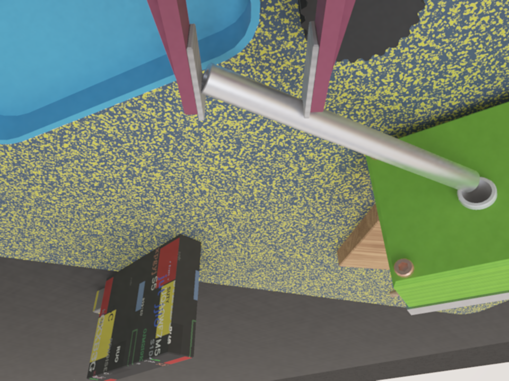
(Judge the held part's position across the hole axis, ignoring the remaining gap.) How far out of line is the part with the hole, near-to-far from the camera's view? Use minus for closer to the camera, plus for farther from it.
+3.3 mm
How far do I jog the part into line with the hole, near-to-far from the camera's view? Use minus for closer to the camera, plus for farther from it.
-3.3 mm
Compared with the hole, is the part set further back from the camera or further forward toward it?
Further back
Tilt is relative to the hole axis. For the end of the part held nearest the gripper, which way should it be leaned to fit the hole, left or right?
right
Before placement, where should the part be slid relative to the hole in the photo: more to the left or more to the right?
It should be slid more to the right.
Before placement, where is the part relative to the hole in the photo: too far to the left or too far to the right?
It's too far to the left.
